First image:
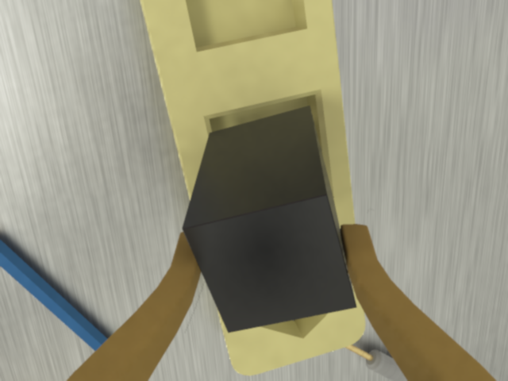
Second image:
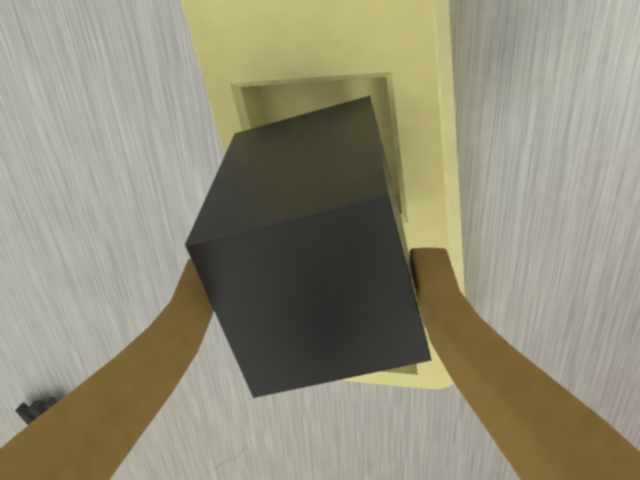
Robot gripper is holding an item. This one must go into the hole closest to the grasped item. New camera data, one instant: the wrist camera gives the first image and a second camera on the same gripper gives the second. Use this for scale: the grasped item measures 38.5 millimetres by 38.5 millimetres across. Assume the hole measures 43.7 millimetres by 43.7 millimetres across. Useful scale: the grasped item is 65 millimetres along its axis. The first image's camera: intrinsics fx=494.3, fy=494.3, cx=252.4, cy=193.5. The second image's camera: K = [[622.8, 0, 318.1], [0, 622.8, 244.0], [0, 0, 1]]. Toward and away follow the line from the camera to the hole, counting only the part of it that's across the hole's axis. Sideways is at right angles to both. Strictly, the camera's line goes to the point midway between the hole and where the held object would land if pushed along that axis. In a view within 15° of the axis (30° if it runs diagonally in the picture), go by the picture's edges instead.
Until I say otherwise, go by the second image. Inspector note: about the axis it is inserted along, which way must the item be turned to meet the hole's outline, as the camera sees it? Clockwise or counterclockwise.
clockwise

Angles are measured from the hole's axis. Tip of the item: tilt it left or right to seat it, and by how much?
Right by 10°

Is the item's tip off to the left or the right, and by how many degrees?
The left, 10°

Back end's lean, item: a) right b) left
a

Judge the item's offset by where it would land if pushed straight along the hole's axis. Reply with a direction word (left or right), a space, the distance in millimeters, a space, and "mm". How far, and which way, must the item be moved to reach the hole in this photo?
left 3 mm

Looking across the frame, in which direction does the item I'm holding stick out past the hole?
To the right.

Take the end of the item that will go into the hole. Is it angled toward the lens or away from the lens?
Away from the lens

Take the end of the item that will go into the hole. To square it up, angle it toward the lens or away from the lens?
Toward the lens

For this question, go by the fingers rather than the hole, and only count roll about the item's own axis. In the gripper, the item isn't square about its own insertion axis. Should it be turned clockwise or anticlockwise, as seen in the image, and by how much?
clockwise, 13°
